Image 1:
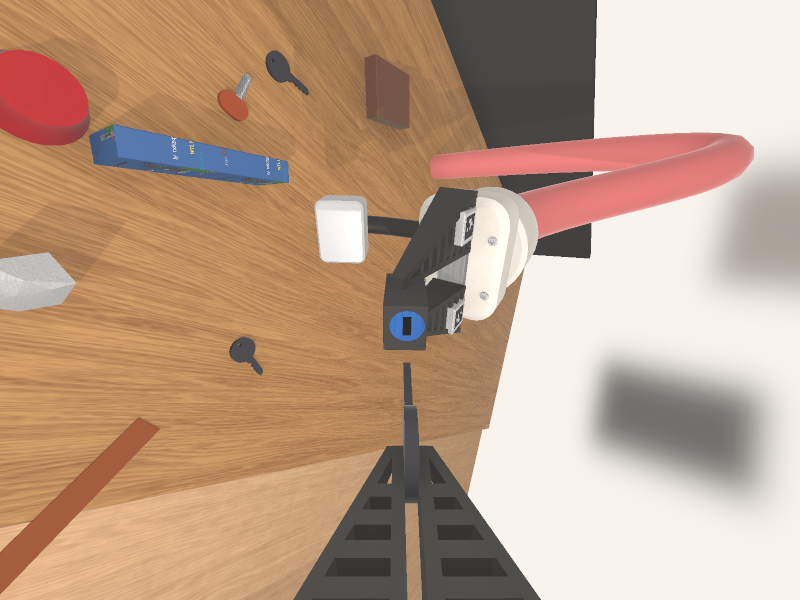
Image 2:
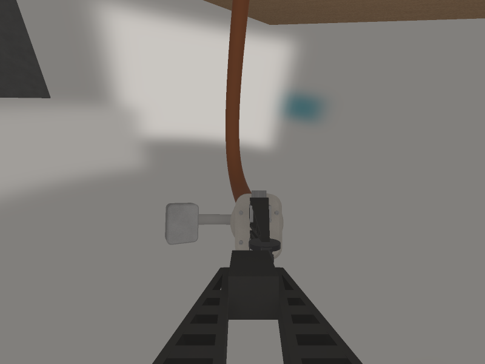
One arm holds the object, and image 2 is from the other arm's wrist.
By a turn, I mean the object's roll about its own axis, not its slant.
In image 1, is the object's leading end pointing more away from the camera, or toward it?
Away

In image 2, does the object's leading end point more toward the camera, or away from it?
Toward
